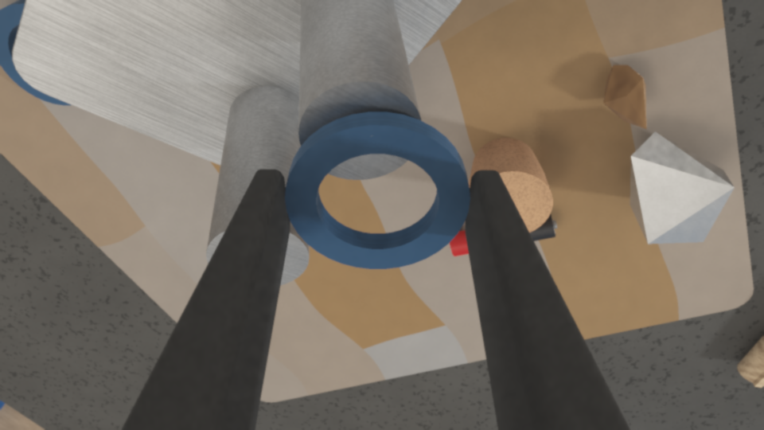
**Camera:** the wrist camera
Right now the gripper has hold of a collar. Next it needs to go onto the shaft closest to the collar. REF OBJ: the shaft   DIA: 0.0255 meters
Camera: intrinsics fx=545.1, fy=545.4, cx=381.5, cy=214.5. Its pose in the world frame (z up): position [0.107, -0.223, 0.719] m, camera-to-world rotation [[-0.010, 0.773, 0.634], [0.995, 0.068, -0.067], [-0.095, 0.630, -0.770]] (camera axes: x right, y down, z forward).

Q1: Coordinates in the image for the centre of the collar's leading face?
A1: [377, 189]
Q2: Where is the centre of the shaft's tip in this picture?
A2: [361, 134]
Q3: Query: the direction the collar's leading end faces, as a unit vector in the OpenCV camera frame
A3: [0.00, -0.65, 0.76]
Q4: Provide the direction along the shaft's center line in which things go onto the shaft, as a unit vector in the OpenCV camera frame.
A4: [-0.09, -0.73, 0.68]
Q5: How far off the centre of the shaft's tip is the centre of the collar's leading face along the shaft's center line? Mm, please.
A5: 3 mm
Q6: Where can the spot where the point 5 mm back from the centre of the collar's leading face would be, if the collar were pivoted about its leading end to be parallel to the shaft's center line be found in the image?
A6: [379, 206]
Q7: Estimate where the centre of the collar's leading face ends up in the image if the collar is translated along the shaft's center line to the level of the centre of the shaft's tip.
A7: [376, 180]
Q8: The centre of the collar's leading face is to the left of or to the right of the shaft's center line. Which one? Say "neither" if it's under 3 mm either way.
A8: neither
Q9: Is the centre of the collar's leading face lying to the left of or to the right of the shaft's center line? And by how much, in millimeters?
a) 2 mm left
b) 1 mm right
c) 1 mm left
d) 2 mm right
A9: d
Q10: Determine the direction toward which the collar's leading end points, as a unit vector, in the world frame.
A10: [-0.02, -0.10, -0.99]
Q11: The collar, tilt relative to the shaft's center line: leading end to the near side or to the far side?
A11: far side
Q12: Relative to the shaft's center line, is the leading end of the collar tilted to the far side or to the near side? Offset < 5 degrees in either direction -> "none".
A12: far side
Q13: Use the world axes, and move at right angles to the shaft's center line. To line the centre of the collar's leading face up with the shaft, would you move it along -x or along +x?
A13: -x
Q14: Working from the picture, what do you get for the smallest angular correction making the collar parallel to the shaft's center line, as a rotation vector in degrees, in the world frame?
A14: [-5, 7, -1]
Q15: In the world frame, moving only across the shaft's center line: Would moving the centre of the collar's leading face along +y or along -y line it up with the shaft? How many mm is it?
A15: -y, 3 mm
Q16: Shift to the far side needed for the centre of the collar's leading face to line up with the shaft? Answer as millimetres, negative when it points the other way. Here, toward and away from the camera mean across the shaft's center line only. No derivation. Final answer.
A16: -13
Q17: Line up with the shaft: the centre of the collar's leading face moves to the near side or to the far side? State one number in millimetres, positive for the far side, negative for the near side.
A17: -13
